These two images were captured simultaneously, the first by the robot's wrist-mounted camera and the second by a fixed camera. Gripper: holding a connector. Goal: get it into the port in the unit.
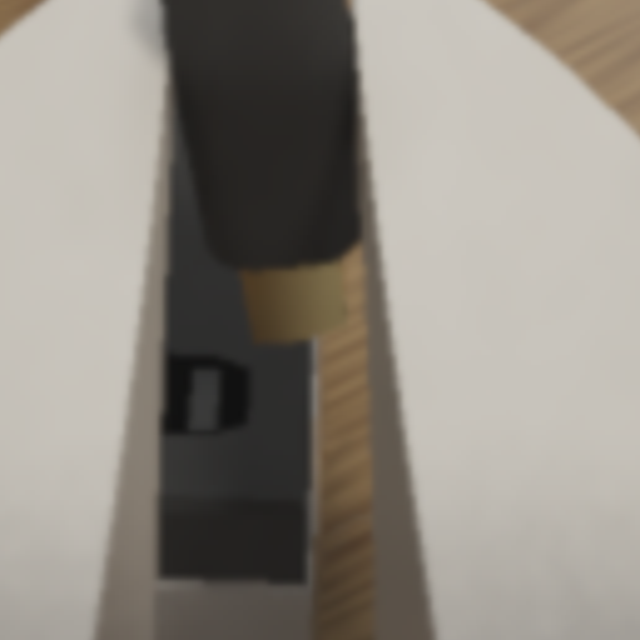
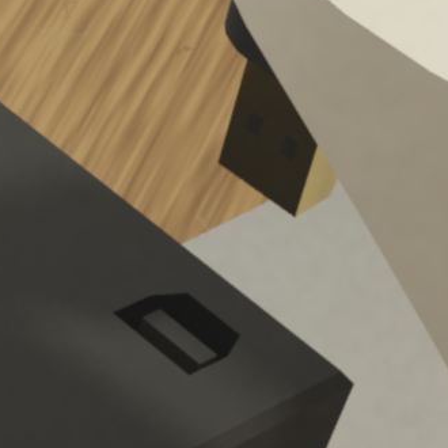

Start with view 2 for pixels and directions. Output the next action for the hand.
Tilt the connector's rear end 3.3° right and 5.3° to the far side, pivoting on its tip. Twist it 2.3° clockwise, as seen from its rear end. Shift the connector 3.2 mm left and 7.3 mm to the near side. Then guide it straight in.

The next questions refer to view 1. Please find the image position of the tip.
(300,302)

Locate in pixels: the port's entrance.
(204,394)

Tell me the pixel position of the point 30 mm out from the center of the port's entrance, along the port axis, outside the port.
(191,149)

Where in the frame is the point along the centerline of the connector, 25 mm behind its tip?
(266,69)

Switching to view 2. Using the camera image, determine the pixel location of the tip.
(284,175)

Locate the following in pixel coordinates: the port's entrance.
(182,328)

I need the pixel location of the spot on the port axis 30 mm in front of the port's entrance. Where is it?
(299,15)

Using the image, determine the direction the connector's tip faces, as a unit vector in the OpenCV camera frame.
[-0.16, 0.72, 0.67]

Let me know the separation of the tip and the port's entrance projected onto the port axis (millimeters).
12.2 mm

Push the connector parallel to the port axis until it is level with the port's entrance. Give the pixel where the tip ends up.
(238,293)

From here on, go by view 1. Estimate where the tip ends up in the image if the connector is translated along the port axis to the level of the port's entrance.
(297,390)
